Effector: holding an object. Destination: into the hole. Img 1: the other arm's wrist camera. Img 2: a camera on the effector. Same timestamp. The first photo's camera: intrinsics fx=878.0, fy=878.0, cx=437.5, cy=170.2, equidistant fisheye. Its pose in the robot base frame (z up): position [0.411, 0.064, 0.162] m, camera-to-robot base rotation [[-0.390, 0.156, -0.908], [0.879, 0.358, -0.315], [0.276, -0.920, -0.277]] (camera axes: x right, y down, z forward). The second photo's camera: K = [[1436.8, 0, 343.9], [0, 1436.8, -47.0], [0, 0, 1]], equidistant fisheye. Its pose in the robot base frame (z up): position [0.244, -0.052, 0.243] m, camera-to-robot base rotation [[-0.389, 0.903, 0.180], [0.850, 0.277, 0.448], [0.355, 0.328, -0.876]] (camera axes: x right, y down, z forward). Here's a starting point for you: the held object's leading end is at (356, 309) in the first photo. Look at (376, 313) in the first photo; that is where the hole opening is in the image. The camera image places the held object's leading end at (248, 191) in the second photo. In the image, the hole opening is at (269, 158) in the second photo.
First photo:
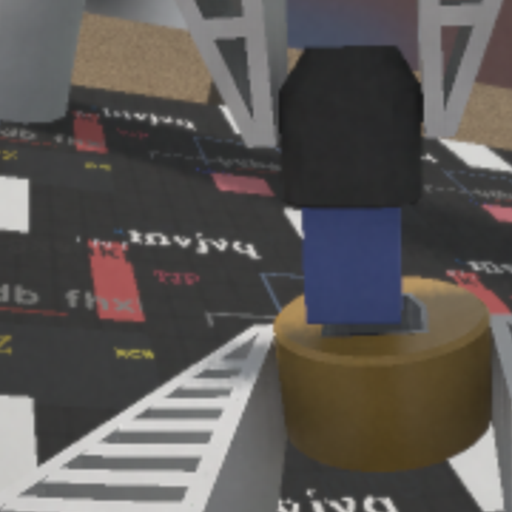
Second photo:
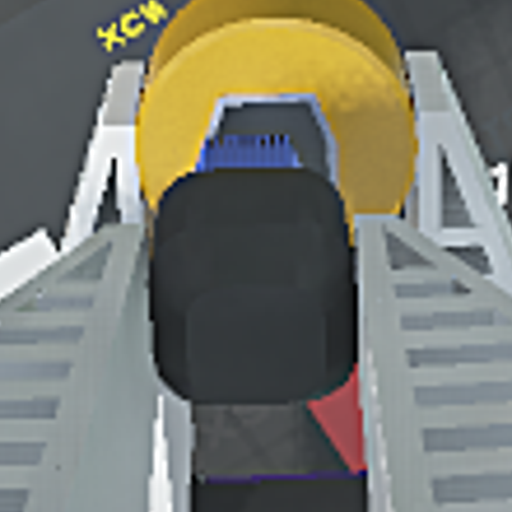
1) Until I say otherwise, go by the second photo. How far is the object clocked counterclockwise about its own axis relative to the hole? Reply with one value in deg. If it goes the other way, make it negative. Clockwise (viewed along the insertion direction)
-1.5
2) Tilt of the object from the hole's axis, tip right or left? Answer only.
Left
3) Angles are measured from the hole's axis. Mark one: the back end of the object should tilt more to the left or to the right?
left
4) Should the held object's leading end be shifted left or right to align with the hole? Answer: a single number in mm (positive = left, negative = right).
-2.4
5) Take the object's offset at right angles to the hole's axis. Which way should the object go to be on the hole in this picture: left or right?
right
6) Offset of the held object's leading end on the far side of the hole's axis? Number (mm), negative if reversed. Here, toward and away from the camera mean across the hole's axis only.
3.3
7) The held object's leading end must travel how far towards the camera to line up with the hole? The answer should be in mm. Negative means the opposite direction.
3.3
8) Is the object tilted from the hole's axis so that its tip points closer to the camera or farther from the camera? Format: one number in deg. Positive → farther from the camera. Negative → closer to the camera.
4.8
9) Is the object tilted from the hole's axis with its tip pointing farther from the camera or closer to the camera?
Farther
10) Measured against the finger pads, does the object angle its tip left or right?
Left
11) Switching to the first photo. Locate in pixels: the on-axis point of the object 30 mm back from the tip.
(352, 107)
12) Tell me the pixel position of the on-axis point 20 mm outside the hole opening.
(367, 186)
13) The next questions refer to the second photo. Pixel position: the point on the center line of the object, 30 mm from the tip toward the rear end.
(253, 305)
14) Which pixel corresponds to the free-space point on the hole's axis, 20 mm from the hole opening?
(268, 240)
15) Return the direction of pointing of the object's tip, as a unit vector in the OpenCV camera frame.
[-0.08, -0.21, 0.97]
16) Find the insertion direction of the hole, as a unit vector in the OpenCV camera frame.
[-0.04, -0.29, 0.96]
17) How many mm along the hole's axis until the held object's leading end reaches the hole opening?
2.1 mm
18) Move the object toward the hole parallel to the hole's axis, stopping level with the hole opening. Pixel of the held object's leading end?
(248, 183)
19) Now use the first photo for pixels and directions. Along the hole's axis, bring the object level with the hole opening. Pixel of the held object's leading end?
(357, 322)
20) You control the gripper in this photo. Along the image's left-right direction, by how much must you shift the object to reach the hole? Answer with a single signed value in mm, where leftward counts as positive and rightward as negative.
-2.8 mm
